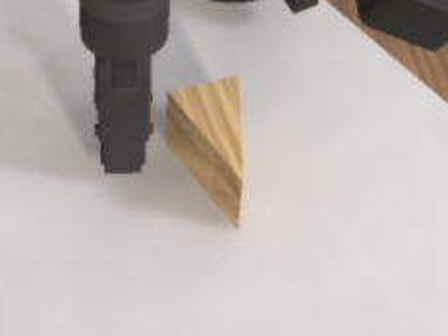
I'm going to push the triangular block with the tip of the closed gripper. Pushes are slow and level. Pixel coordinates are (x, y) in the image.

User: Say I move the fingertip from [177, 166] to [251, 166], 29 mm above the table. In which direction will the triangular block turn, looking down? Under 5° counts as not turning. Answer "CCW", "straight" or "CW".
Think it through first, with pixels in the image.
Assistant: In the image, it goes mostly right.
The center of mass is at [214, 140]. Projected to the push's height, it's at [215, 123].
The push's line passes below the center of mass.
Pushing right, below the center of mass, turns it counterclockwise.
Answer: CCW
